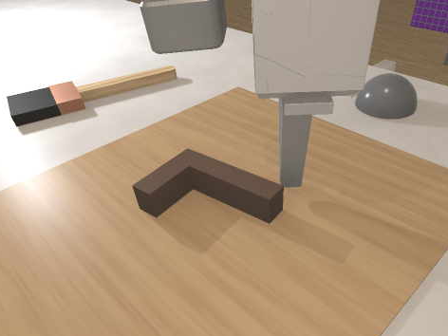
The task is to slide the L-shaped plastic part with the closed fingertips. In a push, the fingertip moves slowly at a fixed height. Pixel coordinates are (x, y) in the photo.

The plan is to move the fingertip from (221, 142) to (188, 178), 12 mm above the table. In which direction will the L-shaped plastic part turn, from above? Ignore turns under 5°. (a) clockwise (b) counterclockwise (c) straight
b
